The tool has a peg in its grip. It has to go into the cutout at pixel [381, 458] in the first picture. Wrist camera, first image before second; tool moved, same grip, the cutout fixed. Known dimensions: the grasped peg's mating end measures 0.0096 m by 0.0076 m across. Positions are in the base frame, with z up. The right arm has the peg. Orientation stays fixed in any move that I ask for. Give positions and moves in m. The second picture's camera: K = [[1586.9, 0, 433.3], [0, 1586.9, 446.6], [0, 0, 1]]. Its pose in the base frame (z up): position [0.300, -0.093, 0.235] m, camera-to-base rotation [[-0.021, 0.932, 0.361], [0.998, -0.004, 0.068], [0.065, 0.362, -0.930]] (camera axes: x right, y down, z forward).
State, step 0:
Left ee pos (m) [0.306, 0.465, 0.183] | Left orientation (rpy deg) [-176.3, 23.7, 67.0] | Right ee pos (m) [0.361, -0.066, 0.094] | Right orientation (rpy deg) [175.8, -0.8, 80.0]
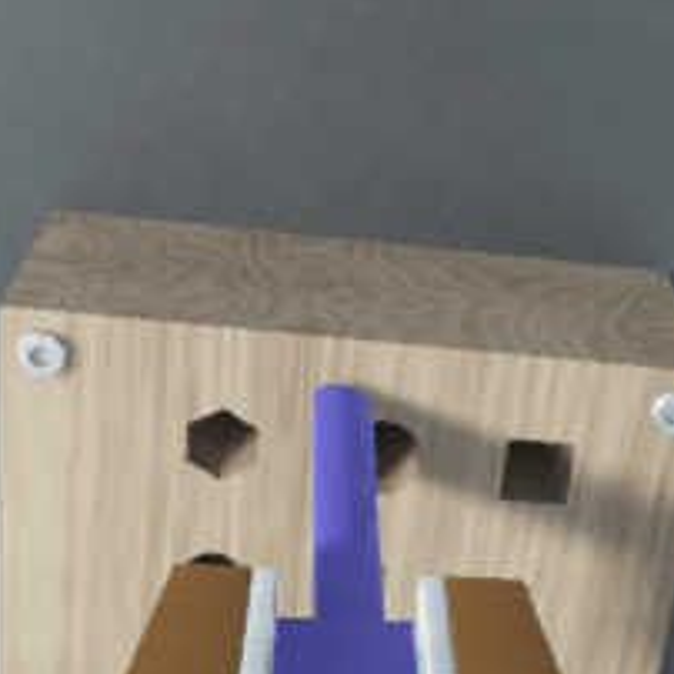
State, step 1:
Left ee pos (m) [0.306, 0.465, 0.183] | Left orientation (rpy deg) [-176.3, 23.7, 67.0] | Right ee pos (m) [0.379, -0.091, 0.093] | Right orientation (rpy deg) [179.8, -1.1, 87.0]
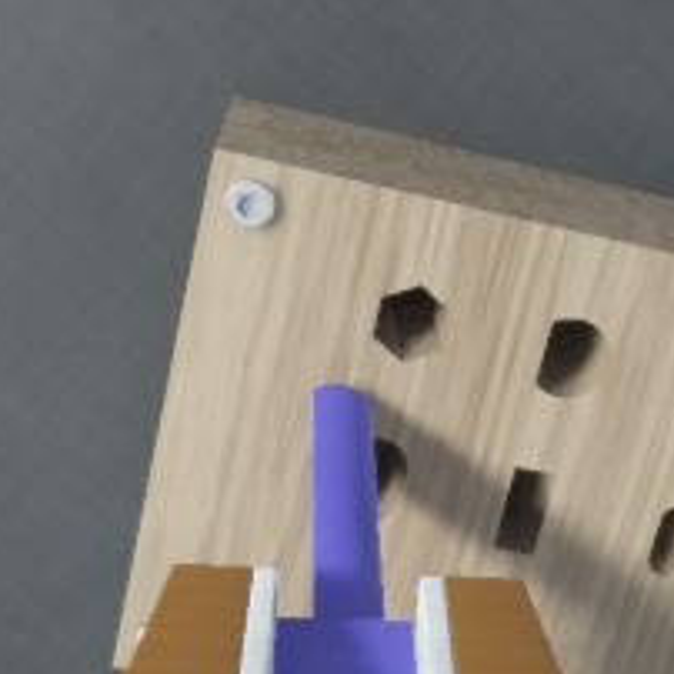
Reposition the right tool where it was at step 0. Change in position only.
[-0.018, 0.025, 0.001]
